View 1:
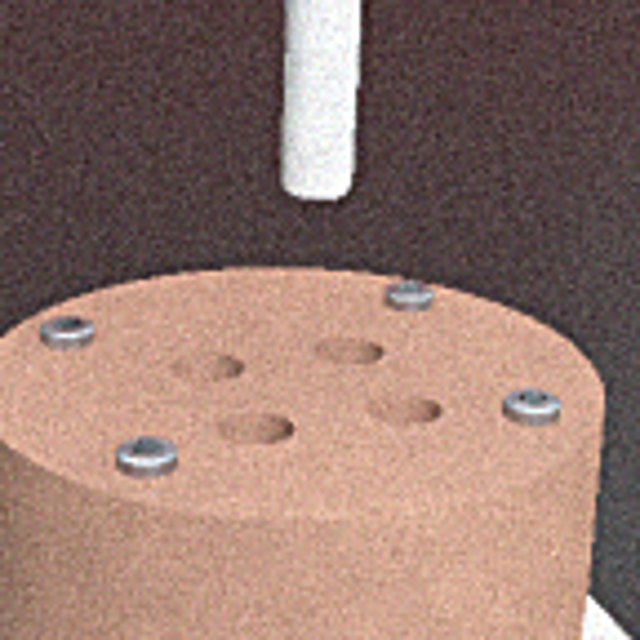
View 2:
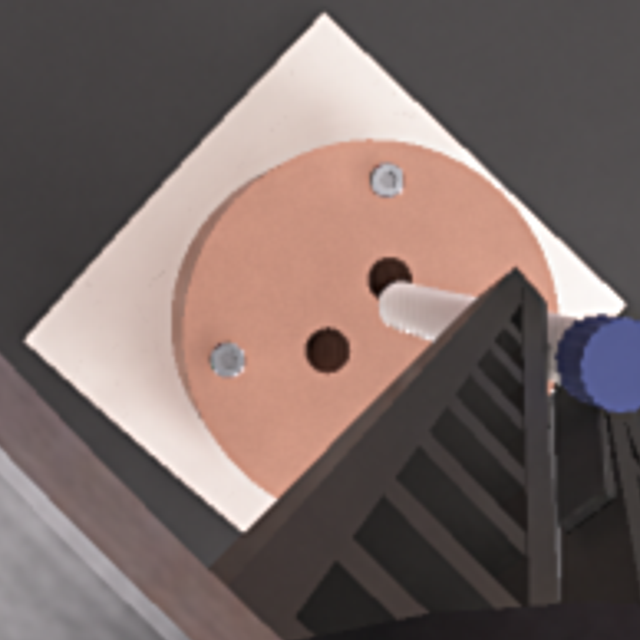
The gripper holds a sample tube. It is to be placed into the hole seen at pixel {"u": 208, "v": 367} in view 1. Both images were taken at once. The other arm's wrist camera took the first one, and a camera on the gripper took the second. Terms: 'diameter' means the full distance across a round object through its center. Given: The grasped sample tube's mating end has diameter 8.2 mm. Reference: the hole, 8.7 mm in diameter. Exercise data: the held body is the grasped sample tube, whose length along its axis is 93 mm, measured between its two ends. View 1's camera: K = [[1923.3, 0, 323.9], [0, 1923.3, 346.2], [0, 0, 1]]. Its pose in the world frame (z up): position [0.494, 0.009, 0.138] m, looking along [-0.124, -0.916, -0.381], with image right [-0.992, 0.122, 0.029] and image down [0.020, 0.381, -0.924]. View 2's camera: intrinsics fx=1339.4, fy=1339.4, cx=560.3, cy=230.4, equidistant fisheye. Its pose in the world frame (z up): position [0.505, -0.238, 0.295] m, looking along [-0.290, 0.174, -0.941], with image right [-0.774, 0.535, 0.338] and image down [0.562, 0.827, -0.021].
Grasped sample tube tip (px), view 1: (316, 187)
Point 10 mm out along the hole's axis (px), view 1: (208, 288)
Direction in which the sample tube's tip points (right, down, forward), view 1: [-0.04, 0.90, 0.43]
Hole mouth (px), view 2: (327, 350)
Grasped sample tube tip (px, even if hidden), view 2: (400, 305)
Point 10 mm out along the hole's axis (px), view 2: (337, 354)
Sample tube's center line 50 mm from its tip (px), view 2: (493, 330)
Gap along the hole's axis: 21 mm
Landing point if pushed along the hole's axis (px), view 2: (374, 301)
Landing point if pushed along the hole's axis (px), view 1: (311, 357)

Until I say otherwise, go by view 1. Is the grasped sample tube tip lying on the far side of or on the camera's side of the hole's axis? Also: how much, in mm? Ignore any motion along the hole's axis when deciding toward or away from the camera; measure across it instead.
Far side, 4 mm

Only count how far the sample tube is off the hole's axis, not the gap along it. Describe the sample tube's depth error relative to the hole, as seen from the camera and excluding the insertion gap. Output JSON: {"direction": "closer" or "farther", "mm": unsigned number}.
{"direction": "farther", "mm": 4}

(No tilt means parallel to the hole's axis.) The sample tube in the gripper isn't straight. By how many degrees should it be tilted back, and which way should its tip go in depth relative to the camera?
2.9°, tip toward the camera

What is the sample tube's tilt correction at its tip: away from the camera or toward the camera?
The tip needs 2.9° toward the camera.

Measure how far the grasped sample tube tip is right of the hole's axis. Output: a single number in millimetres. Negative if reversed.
+12

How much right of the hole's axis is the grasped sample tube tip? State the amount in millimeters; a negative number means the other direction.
+12

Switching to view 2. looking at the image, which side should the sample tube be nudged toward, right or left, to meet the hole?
left

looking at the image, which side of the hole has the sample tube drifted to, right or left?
right
